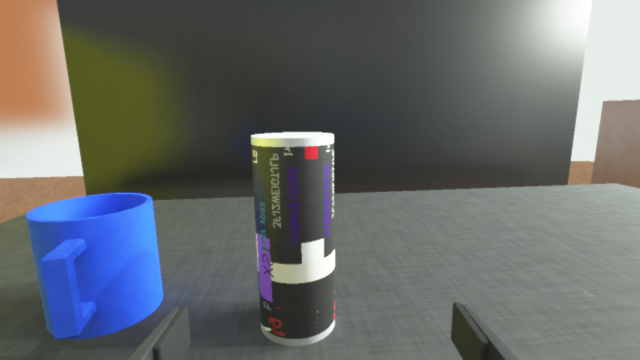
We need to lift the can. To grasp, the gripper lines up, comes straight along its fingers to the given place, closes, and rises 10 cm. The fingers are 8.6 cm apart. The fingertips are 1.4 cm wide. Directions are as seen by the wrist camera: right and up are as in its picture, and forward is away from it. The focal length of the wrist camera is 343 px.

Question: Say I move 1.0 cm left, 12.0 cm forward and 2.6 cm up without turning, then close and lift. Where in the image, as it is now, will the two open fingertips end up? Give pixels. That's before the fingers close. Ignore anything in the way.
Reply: (242, 211) and (369, 209)

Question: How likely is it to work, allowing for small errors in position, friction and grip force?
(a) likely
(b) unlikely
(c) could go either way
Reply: a
